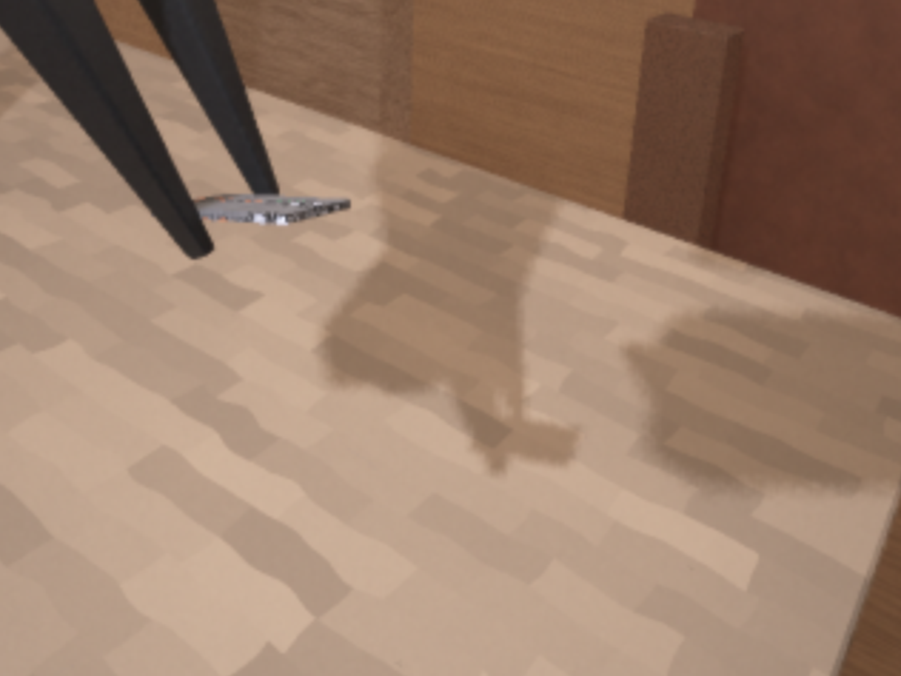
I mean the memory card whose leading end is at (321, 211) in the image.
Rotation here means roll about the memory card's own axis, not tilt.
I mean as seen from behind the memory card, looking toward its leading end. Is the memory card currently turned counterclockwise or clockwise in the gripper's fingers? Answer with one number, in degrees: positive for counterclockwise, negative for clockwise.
17.7
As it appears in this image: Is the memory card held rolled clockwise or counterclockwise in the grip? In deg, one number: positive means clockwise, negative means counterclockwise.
17.7
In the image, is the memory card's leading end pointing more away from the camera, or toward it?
Toward
